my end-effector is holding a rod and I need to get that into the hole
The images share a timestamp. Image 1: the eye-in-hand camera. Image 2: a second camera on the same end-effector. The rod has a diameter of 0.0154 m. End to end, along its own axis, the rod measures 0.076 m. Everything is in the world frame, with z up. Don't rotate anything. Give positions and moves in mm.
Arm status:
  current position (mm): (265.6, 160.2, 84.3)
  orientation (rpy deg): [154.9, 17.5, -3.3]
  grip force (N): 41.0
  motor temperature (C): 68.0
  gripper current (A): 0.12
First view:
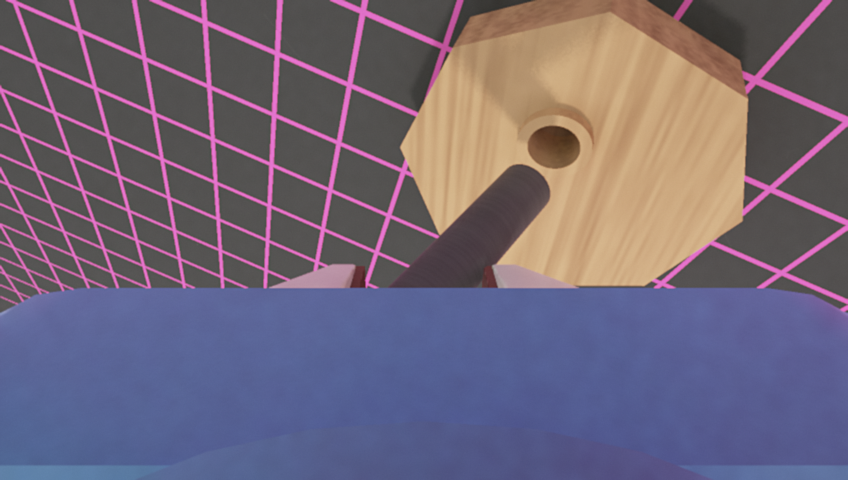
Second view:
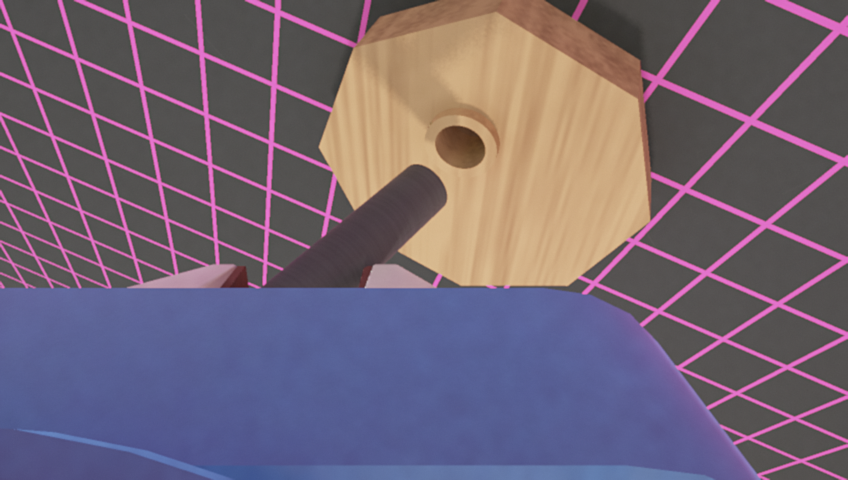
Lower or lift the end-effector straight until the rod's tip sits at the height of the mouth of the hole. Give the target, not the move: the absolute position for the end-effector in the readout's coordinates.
(265.6, 160.2, 64.7)
